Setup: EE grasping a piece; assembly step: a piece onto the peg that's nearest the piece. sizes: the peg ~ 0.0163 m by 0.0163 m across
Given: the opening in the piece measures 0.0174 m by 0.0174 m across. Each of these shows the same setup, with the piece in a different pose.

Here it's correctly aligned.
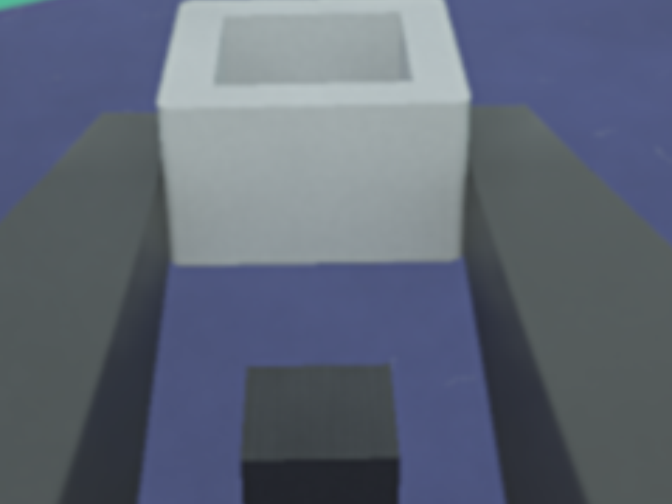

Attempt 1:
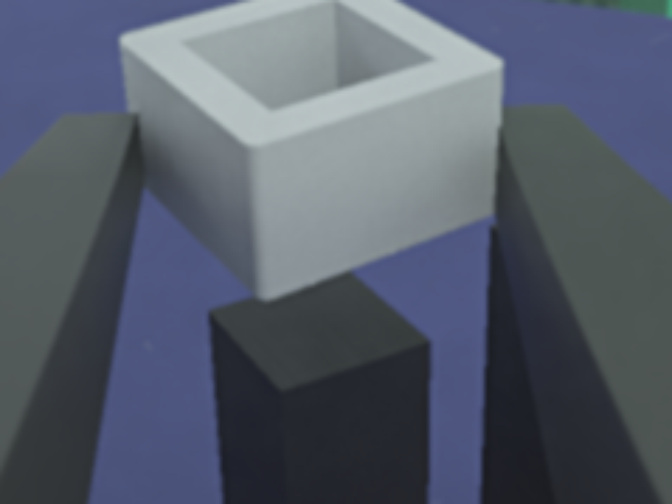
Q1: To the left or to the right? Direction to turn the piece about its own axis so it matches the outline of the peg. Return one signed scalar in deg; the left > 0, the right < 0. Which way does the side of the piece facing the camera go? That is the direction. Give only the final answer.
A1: 3
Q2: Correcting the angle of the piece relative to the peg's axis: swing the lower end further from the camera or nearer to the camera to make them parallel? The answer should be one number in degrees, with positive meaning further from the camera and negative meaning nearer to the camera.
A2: -4
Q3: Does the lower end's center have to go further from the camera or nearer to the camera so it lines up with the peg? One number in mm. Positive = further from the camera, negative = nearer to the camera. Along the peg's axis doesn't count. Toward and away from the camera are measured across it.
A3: -5.0

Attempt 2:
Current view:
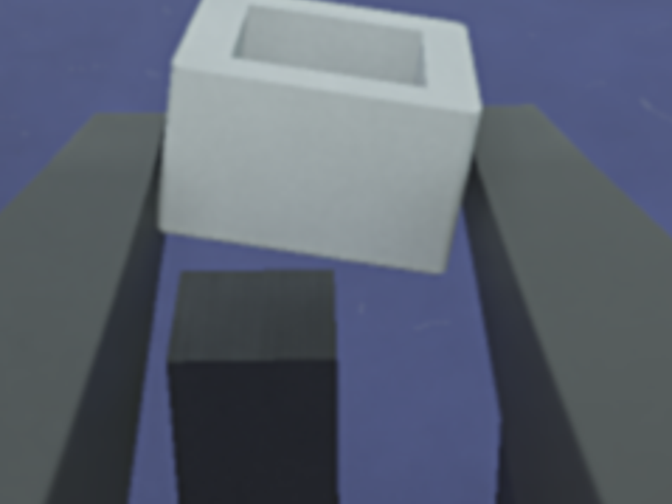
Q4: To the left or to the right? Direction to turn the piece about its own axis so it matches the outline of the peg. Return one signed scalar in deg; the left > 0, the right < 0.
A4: -4
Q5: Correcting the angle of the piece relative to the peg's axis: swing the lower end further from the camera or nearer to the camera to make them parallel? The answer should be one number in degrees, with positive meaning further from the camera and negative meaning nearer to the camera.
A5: 4
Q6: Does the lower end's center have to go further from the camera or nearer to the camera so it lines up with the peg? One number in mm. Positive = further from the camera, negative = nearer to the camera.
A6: -2.8

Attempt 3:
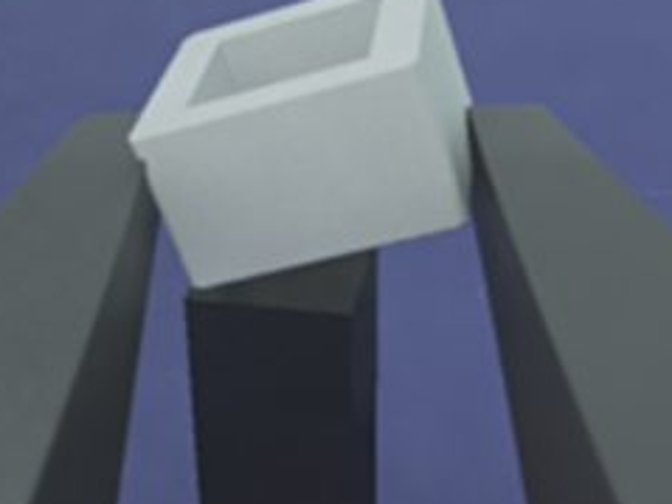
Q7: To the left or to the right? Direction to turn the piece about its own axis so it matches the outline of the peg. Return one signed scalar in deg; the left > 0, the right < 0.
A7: 5
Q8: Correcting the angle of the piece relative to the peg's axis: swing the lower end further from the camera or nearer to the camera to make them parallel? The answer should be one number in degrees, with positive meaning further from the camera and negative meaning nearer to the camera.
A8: 3
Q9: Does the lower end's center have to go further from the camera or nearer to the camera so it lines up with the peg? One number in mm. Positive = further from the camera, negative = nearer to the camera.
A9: -1.0

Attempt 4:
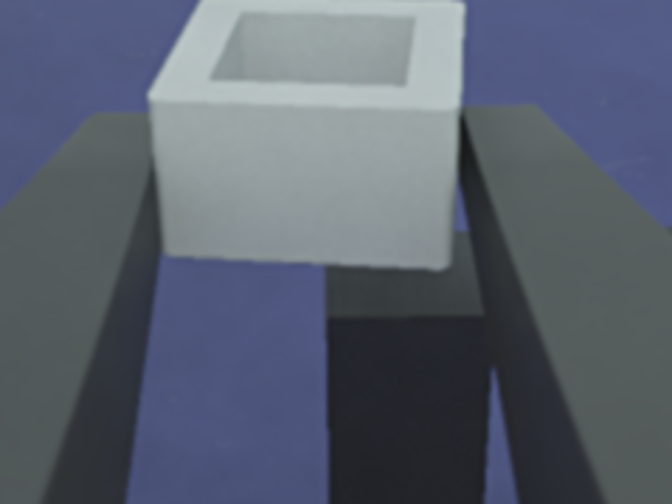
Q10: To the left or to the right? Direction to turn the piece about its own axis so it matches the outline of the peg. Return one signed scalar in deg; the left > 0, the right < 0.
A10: -7
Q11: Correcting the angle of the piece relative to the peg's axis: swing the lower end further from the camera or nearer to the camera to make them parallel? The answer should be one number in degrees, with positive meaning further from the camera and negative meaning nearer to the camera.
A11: 0
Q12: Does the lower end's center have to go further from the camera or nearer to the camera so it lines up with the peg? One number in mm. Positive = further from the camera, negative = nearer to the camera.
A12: 1.2

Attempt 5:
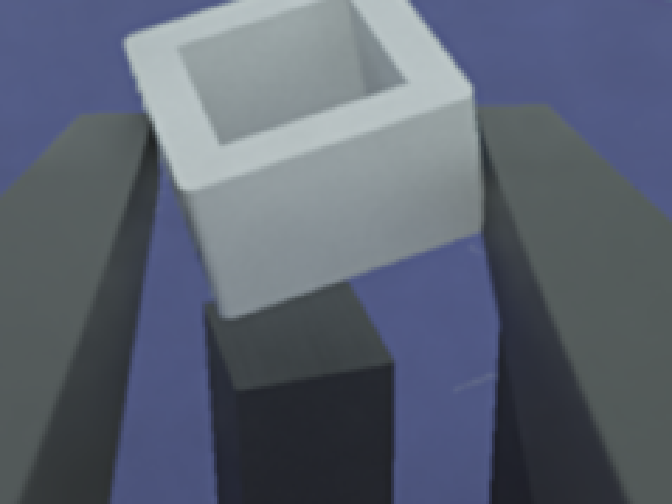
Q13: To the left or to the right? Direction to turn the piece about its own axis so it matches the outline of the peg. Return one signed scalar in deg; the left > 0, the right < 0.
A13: 1
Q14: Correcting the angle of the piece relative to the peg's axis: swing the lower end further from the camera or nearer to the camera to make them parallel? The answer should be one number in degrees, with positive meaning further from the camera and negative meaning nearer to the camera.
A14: -12
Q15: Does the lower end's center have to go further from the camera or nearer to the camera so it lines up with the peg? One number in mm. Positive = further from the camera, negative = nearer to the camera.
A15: -1.1

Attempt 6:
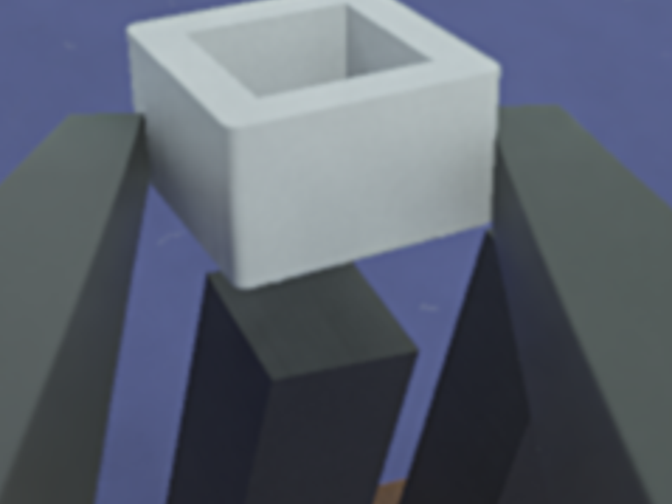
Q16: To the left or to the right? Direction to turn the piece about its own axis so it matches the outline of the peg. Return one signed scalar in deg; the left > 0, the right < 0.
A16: -1
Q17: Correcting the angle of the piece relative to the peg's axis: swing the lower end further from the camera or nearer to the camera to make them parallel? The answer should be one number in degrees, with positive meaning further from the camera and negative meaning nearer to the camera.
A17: 5
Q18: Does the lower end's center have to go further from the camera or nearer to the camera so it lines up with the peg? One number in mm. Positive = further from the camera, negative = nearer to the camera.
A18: -3.6

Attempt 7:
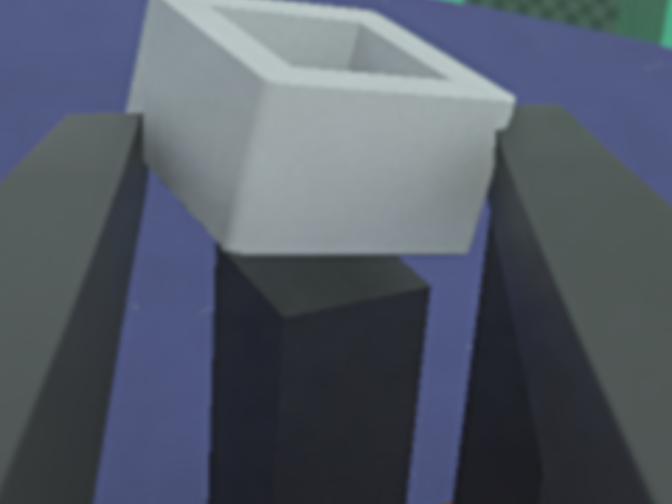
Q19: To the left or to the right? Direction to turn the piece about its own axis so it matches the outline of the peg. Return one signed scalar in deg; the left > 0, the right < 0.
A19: 1
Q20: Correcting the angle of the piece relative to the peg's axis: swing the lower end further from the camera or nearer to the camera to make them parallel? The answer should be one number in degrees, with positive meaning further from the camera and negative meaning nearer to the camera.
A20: 6
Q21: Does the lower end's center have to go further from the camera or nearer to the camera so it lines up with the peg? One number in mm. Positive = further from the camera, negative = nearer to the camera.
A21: 2.0
